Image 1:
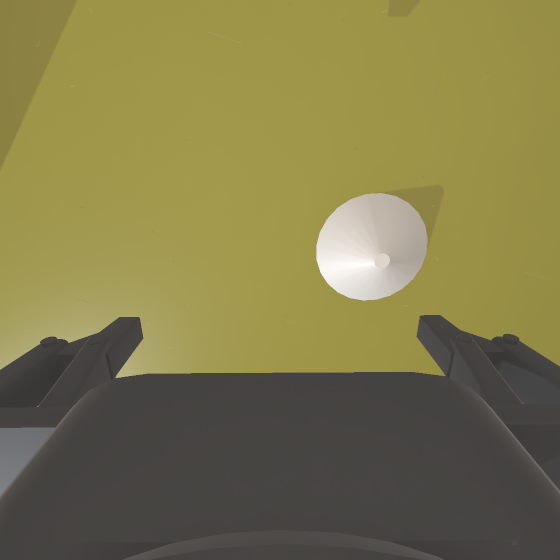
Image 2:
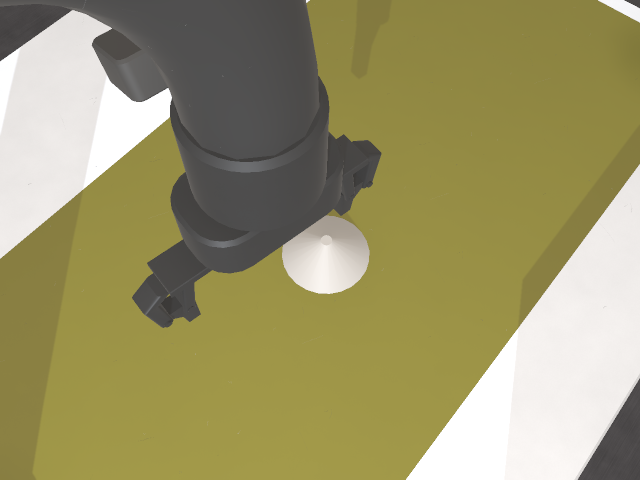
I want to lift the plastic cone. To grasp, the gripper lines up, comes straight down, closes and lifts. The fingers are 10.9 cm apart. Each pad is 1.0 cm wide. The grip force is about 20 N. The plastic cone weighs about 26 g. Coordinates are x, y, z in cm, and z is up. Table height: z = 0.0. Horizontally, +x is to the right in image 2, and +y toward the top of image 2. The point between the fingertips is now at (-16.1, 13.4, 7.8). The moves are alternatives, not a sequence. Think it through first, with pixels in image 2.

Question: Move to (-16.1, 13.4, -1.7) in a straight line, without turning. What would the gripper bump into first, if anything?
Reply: Path of the gripper's tip: (268, 257) to (275, 312)
Height above the table: 7.8 cm to -1.7 cm
After 5.7 cm, a finger hits the plastic cone at (329, 244).
Answer: The plastic cone

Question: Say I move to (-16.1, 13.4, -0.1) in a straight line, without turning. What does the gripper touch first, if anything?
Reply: Path of the gripper's tip: (268, 257) to (274, 304)
Height above the table: 7.8 cm to -0.1 cm
After 5.6 cm, a finger hits the plastic cone at (329, 244).
Answer: The plastic cone
